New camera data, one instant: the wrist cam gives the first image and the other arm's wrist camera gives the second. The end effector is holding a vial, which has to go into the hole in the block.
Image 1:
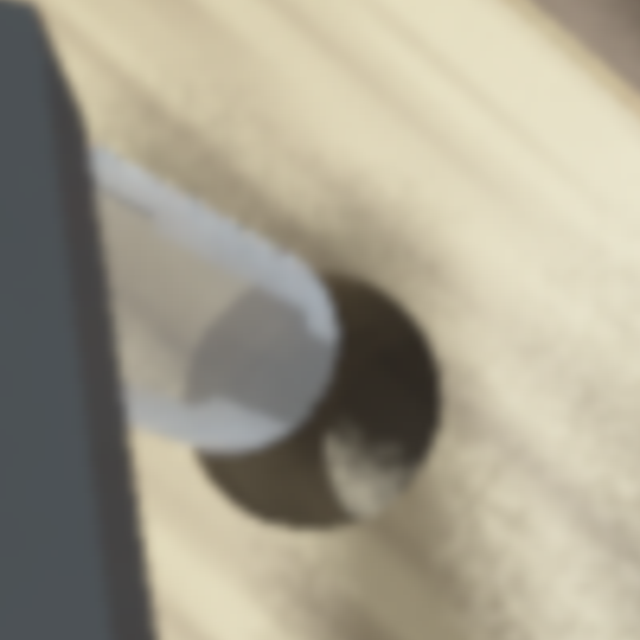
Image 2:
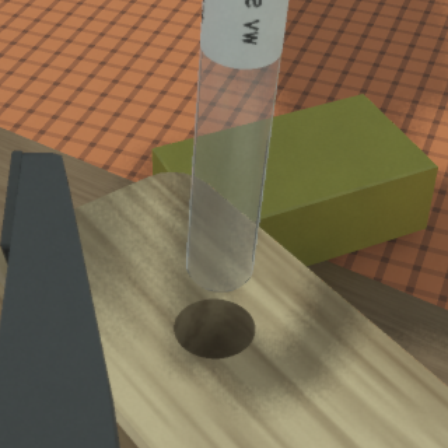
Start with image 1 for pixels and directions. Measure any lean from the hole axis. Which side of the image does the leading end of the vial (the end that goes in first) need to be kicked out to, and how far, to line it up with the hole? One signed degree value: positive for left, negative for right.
3°

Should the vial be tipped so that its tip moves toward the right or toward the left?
Its tip should move toward the left.

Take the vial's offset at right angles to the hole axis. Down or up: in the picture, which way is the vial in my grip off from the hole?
up

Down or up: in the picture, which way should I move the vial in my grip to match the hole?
down

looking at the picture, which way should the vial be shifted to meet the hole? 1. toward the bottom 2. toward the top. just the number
1

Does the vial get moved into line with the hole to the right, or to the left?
right

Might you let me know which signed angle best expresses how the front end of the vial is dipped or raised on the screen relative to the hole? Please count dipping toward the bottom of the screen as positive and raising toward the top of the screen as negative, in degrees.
+2°
